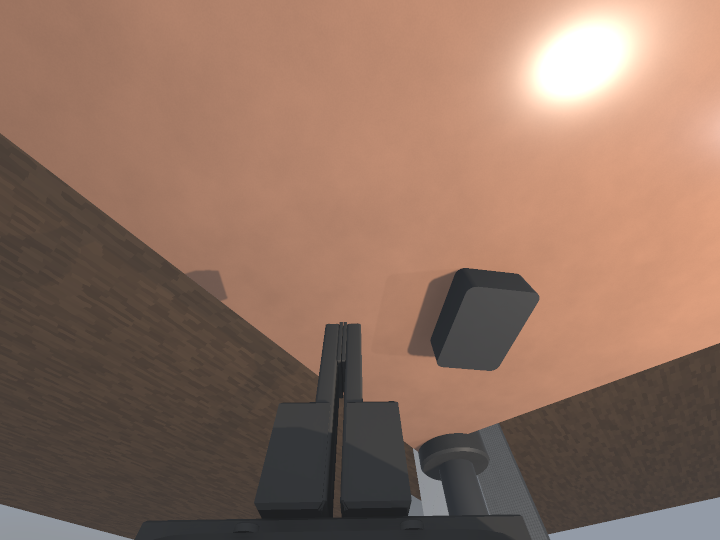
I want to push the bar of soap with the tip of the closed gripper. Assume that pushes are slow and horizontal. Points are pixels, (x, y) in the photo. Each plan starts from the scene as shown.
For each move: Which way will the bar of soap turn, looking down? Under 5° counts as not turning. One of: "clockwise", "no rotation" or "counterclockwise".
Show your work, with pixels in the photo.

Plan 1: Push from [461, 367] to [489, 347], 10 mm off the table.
Center of mass: [478, 322]
Looking along the push, its line passes 37 mm right of the center of mass.
Pushing on the right turns it counterclockwise.
Answer: counterclockwise

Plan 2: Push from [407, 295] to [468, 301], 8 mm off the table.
Center of mass: [478, 322]
Looking along the push, its line passes 17 mm left of the center of mass.
Pushing on the left turns it clockwise.
Answer: clockwise

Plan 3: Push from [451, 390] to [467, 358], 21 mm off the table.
Center of mass: [478, 322]
Looking along the push, its line passes 1 mm right of the center of mass.
That leaves almost no lever to turn it.
Answer: no rotation

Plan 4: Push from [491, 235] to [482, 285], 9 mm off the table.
Center of mass: [478, 322]
The line of the push goes through the center of mass.
That leaves almost no lever to turn it.
Answer: no rotation
